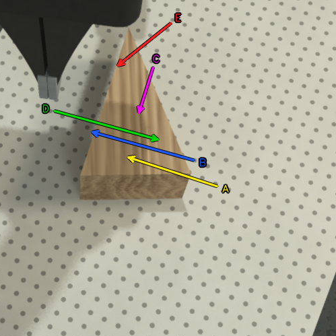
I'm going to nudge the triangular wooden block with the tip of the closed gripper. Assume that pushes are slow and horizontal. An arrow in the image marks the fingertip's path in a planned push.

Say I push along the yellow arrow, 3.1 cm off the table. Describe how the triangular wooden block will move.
It slides, and turns clockwise by about 35° (seen from above).
